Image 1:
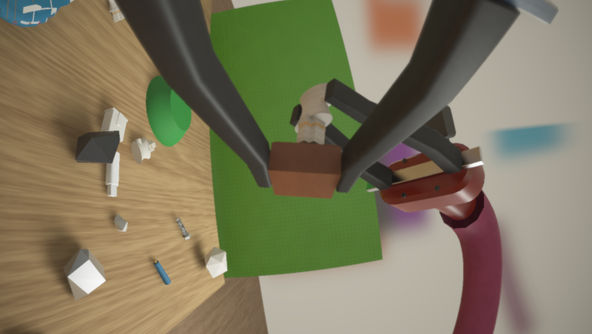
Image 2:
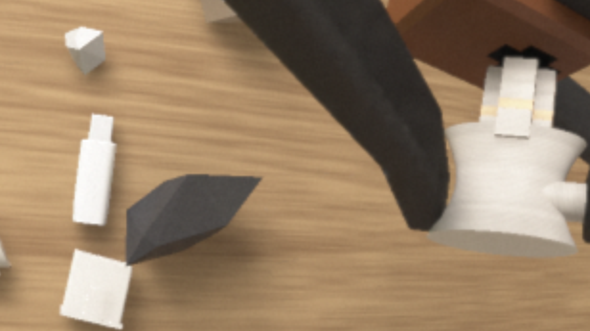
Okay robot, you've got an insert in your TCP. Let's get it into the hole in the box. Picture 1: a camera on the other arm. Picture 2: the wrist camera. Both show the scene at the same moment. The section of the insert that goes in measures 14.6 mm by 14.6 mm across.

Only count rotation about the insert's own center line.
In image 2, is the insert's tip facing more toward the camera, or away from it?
Away
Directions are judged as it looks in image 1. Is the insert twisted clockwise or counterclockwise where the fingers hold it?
Clockwise
